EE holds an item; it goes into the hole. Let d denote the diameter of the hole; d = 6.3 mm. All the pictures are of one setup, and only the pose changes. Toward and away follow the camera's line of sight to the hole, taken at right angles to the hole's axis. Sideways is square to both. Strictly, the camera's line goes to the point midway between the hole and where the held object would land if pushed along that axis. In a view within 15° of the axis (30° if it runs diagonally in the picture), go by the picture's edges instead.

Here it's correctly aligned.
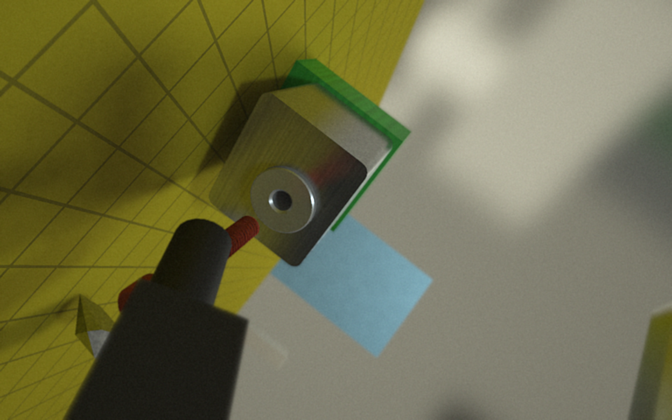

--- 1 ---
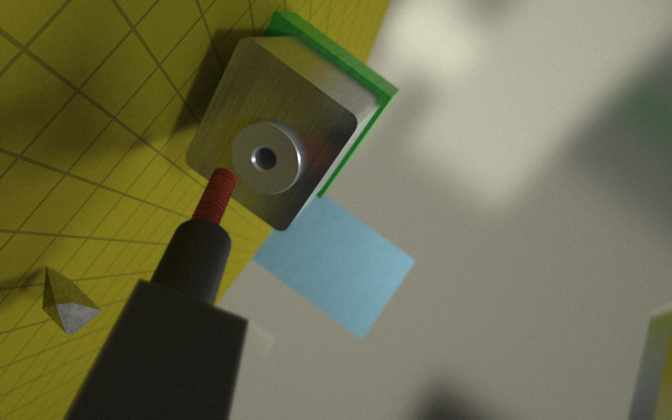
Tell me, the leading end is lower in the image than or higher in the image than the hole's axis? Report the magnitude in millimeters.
higher, 2.0 mm

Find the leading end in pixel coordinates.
[225, 176]

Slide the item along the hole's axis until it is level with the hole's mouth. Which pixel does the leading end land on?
[255, 156]

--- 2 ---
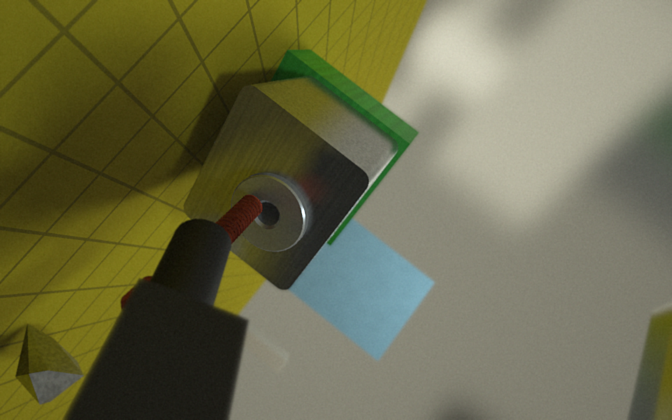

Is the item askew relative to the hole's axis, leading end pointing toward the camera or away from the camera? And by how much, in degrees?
toward, 8°

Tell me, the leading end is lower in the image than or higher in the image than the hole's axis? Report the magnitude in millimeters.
higher, 4.1 mm

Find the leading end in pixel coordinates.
[252, 204]

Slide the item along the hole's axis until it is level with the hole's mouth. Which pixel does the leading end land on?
[253, 203]

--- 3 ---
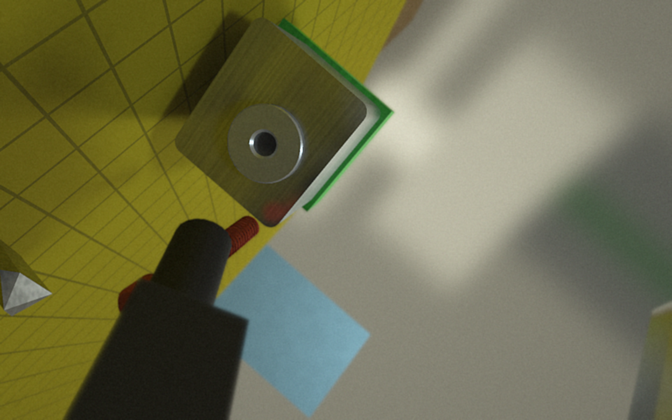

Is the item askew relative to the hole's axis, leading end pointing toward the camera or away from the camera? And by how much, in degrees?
toward, 10°

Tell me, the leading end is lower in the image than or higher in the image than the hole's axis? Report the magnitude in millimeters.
lower, 17.7 mm

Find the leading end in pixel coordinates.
[249, 225]

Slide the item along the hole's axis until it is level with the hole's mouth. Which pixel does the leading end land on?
[258, 220]

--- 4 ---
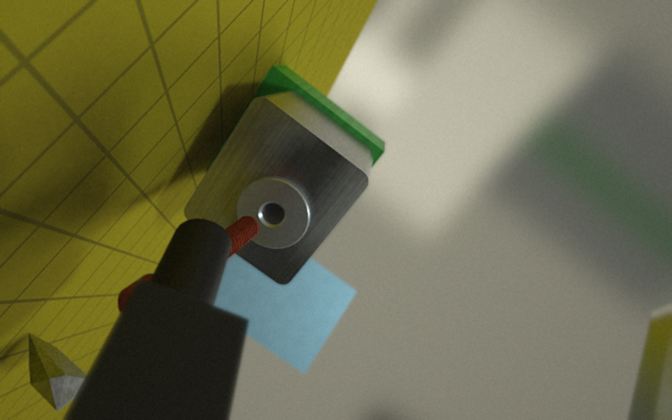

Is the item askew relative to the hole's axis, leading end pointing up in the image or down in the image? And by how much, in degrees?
up, 2°

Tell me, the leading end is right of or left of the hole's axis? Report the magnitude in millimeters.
left, 3.7 mm

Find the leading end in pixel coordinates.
[249, 225]

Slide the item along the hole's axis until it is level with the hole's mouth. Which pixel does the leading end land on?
[259, 215]

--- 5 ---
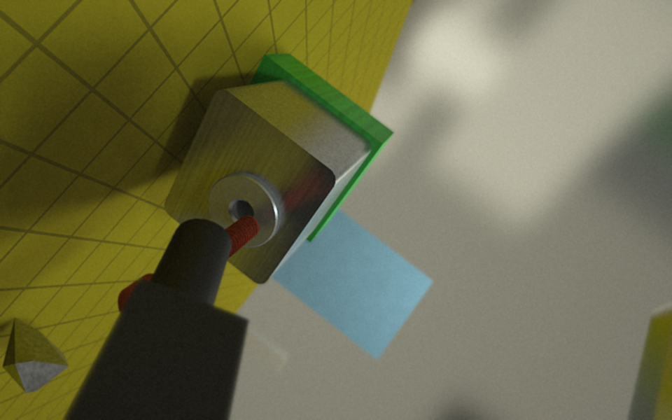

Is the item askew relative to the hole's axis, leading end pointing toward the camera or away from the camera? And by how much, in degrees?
0°

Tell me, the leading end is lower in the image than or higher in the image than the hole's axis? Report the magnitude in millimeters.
lower, 4.0 mm

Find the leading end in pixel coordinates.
[249, 225]

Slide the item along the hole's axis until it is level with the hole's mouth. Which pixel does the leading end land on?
[254, 221]

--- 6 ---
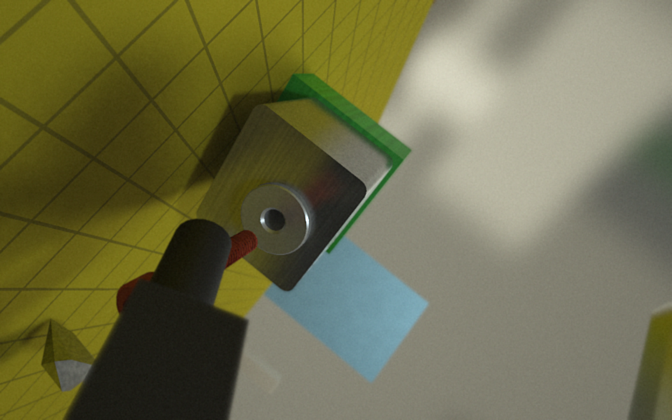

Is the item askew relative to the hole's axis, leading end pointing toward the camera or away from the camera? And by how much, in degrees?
away, 3°

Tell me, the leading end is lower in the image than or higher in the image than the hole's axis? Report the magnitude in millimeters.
lower, 0.2 mm

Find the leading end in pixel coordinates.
[248, 240]

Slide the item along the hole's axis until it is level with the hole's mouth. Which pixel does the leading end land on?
[264, 228]

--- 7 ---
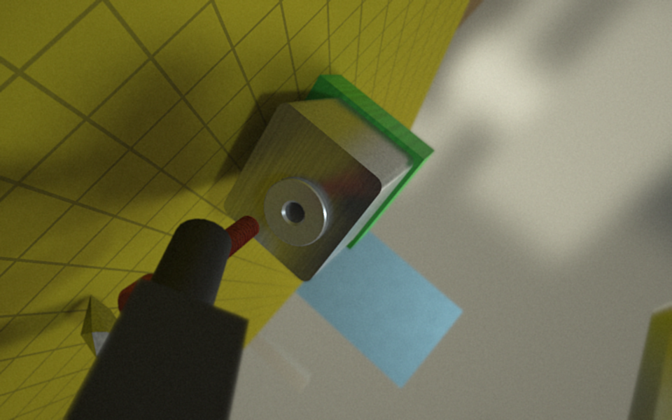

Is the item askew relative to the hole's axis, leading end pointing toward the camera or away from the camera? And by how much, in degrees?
away, 2°

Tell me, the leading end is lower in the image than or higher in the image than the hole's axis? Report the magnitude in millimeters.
higher, 2.9 mm

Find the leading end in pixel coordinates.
[249, 225]

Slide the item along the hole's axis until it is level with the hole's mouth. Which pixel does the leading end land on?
[283, 207]
